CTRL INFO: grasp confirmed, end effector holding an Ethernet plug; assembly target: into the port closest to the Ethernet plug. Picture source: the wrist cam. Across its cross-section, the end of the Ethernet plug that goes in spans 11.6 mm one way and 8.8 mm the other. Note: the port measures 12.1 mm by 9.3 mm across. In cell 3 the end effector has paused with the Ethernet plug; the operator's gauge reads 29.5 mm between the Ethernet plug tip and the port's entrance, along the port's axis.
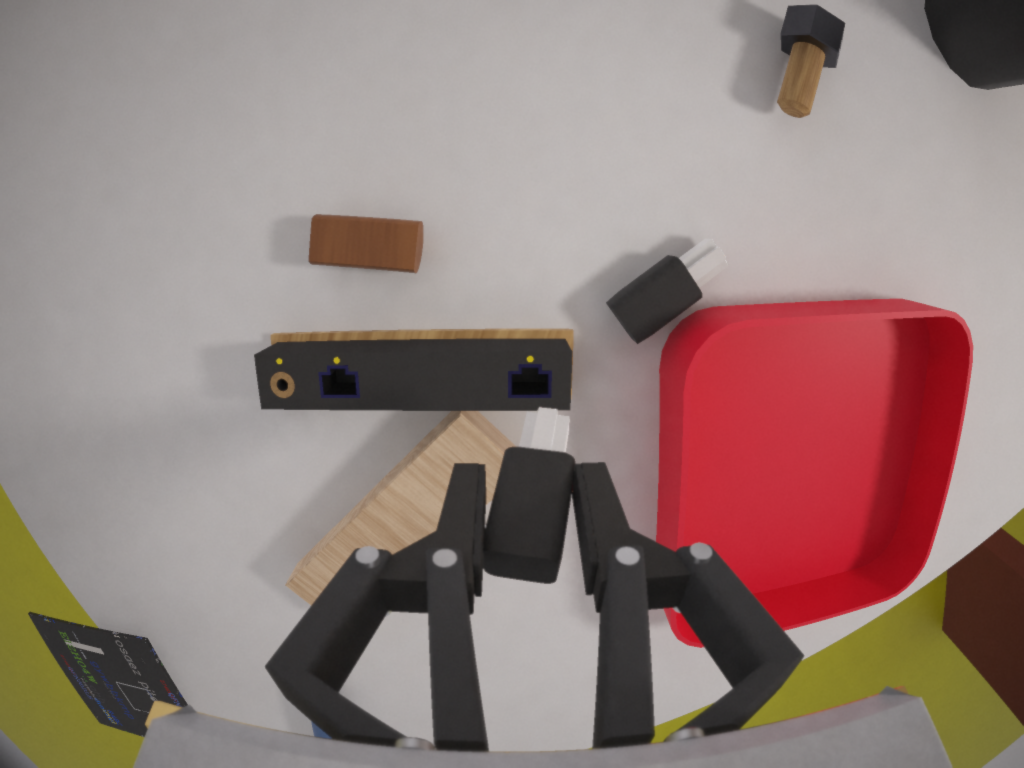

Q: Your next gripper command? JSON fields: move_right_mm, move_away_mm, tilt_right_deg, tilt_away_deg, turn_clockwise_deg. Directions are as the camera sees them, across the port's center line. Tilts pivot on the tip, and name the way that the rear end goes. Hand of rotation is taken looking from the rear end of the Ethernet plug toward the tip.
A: {"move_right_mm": -3.4, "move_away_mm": -2.4, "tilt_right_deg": 16, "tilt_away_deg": -26, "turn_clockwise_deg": 0}
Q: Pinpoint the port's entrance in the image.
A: (529, 384)
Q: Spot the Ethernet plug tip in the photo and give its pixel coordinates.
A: (548, 421)
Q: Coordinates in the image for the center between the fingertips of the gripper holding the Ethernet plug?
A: (529, 480)
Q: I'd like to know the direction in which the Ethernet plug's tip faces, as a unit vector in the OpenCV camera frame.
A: [0.19, -0.70, 0.69]
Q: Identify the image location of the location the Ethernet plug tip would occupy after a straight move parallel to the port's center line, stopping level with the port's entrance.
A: (541, 389)
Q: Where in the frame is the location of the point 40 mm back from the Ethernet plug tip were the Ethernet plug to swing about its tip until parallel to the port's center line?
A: (562, 490)
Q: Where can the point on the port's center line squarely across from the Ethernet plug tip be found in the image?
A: (534, 415)
